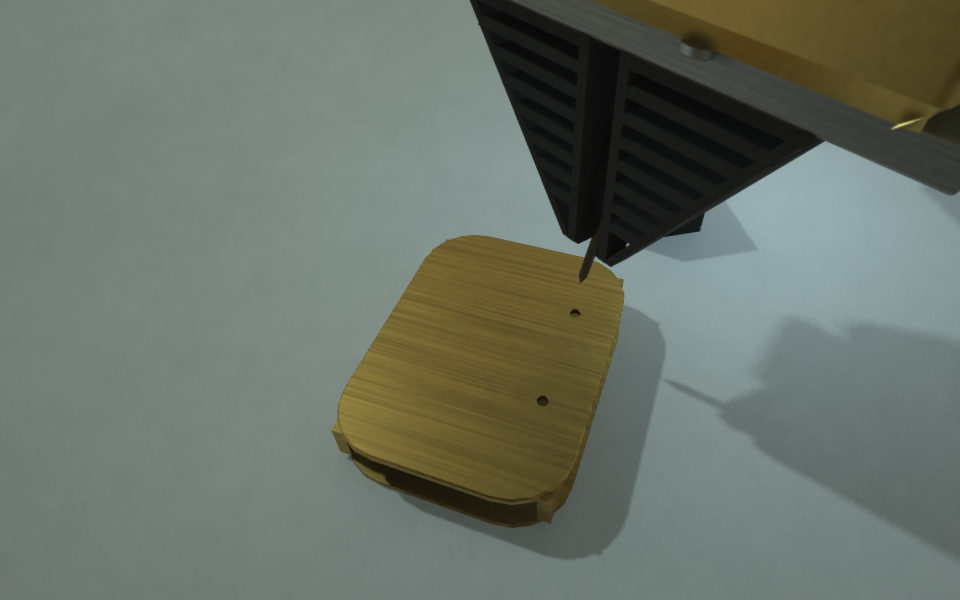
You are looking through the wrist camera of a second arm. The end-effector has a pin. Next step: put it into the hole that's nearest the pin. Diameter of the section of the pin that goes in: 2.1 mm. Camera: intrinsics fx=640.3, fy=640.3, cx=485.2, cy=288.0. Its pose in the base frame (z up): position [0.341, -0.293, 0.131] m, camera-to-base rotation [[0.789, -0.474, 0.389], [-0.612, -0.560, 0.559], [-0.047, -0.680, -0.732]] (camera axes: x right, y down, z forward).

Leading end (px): x=580, y=282
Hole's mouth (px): x=575, y=312
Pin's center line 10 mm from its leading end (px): x=589, y=256
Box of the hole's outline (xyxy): [570, 309, 580, 316]
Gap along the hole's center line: 10 mm
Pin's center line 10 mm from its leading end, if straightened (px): x=583, y=251
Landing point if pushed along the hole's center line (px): x=577, y=311
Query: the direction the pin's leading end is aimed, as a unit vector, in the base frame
[-0.01, 0.20, -0.98]
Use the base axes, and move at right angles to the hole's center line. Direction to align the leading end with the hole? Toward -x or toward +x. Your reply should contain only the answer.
-x
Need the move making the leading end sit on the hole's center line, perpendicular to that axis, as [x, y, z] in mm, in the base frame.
[-0.9, 0.0, 0.0]
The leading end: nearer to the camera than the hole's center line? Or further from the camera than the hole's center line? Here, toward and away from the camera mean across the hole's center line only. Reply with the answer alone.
Further
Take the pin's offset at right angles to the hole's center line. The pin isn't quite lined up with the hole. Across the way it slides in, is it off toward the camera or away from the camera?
away
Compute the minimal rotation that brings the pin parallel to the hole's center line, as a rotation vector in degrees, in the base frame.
[-12, 0, 0]
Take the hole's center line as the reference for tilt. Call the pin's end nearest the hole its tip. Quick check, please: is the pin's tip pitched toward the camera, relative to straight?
No
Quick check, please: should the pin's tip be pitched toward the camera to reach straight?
Yes
